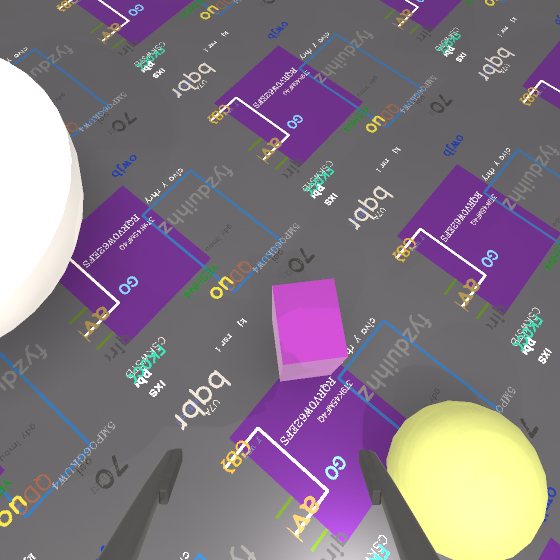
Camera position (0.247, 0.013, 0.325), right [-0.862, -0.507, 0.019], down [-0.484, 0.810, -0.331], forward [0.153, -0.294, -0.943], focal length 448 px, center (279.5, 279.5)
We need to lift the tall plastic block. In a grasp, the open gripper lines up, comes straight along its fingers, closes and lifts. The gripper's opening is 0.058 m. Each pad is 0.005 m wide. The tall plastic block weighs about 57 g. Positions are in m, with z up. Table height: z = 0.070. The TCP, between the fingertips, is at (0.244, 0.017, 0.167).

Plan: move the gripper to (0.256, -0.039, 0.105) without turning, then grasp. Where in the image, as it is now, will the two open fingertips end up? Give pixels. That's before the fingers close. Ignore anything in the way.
(250, 332) and (366, 333)

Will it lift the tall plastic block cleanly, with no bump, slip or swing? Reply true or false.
true

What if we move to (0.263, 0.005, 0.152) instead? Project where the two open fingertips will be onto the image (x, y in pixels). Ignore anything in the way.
(167, 395) and (322, 396)

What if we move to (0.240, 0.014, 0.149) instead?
(206, 451) and (364, 452)

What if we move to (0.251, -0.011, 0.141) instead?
(220, 378) and (363, 379)
